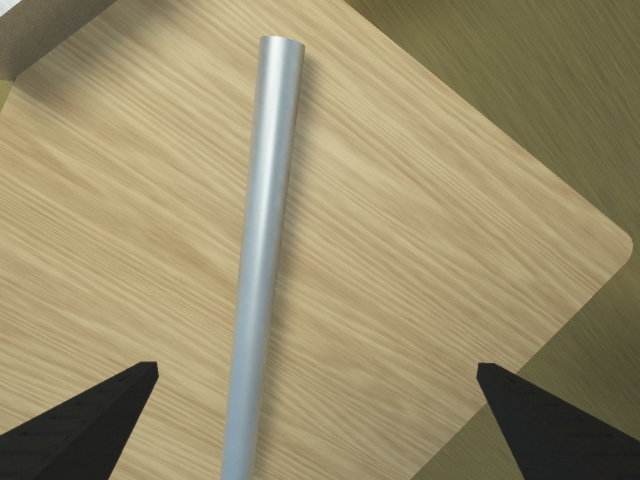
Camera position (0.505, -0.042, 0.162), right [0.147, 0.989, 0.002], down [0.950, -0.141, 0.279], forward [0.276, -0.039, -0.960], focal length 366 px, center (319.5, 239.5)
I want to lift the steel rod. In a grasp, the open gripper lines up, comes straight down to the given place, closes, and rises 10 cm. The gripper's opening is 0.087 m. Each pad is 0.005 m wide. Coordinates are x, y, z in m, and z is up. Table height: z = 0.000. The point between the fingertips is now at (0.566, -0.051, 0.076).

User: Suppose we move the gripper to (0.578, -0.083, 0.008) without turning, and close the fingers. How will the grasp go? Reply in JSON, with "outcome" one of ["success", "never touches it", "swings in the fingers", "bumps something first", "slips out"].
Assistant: {"outcome": "success"}
